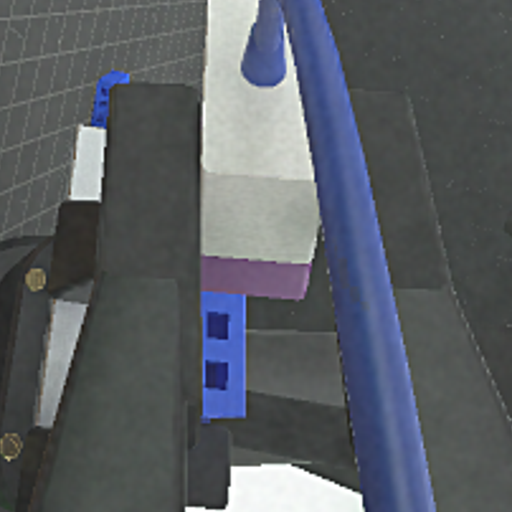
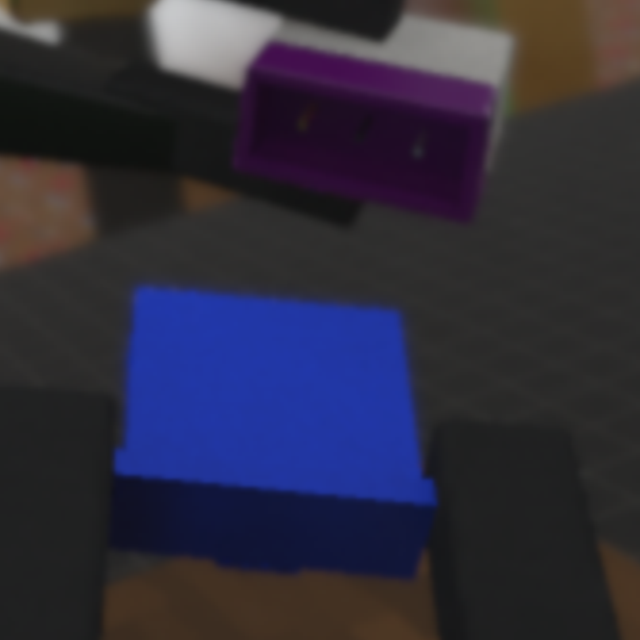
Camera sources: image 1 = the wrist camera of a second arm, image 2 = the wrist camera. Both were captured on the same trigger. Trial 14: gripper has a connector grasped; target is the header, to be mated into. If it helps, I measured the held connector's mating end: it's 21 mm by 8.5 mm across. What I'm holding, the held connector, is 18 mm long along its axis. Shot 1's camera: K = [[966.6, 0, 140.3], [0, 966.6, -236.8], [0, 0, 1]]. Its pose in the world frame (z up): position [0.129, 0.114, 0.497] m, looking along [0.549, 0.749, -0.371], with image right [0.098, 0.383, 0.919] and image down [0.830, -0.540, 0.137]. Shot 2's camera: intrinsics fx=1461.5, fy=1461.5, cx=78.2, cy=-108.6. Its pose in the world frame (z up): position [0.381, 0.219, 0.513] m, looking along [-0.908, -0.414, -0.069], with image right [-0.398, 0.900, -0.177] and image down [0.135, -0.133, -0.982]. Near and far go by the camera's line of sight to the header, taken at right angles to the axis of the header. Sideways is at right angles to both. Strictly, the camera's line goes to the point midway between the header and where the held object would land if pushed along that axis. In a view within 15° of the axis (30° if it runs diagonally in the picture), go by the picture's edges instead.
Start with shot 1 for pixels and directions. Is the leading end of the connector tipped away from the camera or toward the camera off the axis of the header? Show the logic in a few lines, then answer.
Leading end at x=217, y=325
10 mm back along its center line: x=196, y=330
If it were straight, that would be at x=214, y=357
The difference has a component of 19.8 px away from the camera
At about 7.1 px/mm, that's 19.8 / 7.1 = 2.8 mm
Its rear end leans asin(2.8 / 10) = 16° that way, so its leading end points toward the camera
Answer: Toward

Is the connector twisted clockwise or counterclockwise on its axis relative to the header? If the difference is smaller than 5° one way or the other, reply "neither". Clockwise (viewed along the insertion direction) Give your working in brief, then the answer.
Across its leading end, its midline runs from x=215, y=414 to x=219, y=244
Matched to the header, that would run from x=211, y=413 to x=223, y=245
So it's rolled about 3° clockwise
Answer: neither

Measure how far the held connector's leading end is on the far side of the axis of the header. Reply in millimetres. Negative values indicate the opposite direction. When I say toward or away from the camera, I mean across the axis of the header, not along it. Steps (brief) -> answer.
Shot 1: leading end at x=217, y=325, header at x=248, y=191
Shot 2: leading end at x=260, y=332, header at x=355, y=144
Let g be the gap along the axis, d the offset away from shot 1's camera, and s the offset to the right in shot 1
s ≈ -2.2 mm
In shot 1 it looks 18.1 mm out along the axis: 0.51 g - 0.86 d - 0.01 s = 18.1
In shot 2 it looks 0.3 mm across the axis (right is positive): 0.92 d - 0.4 s = 0.3
Solving: g = 34.4 mm, d = -0.6 mm
Answer: -0.6

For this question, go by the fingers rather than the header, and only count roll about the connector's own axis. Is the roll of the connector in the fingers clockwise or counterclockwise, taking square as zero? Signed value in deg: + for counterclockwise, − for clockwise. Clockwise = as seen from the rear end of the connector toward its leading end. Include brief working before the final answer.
Across its leading end, its midline runs from x=215, y=414 to x=219, y=244
Square in the fingers, that would run from x=213, y=413 to x=221, y=244
So it's rolled about 2° clockwise
Answer: -2

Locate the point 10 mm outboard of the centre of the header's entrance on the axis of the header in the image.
x=243, y=234

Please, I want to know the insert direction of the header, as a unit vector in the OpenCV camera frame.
[0.00, -0.81, -0.58]

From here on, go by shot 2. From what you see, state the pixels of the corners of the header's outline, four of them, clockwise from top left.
x=256, y=80, x=470, y=126, x=458, y=210, x=248, y=162

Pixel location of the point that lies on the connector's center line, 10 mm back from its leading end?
x=264, y=436

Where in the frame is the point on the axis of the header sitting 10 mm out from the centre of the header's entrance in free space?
x=334, y=185

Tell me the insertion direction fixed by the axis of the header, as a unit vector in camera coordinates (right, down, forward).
[0.38, -0.24, 0.90]

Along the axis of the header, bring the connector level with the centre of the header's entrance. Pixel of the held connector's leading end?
x=348, y=163

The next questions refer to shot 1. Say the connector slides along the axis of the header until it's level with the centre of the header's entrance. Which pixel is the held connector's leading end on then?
x=230, y=193
